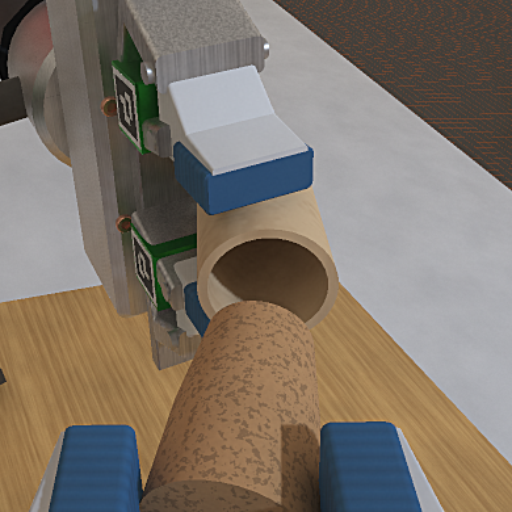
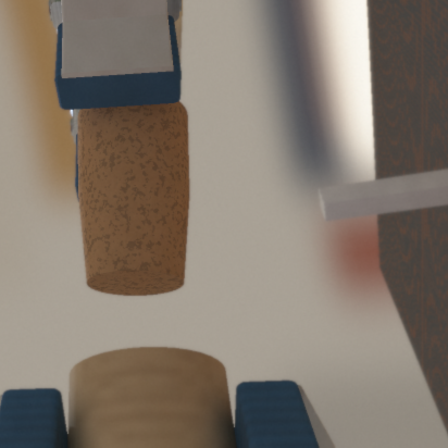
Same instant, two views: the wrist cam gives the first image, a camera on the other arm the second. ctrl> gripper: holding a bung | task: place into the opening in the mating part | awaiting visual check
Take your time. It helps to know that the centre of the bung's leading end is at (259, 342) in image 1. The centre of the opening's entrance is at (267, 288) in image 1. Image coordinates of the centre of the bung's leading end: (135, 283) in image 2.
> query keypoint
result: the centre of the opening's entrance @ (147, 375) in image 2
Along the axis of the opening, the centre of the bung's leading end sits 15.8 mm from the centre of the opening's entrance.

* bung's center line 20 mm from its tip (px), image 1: (242, 441)
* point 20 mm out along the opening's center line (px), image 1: (278, 365)
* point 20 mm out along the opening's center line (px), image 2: (140, 269)
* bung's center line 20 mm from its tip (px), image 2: (133, 184)
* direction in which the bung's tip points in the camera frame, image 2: [-0.01, 0.89, -0.46]
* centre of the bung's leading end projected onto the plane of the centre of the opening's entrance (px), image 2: (139, 370)
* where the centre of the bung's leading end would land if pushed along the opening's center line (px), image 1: (253, 283)
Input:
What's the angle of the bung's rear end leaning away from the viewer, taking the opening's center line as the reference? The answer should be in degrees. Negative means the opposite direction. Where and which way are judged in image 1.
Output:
1
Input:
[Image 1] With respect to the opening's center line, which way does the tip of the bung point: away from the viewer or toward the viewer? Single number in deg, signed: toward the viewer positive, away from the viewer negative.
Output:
1
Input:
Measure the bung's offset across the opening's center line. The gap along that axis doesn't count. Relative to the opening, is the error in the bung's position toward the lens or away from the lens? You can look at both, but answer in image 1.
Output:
Toward the lens
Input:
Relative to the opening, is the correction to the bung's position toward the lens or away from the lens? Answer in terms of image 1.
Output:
Away from the lens
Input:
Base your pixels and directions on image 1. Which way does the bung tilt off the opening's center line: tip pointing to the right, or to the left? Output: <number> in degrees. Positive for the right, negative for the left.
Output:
12
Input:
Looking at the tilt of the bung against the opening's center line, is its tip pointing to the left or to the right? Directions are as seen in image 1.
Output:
right
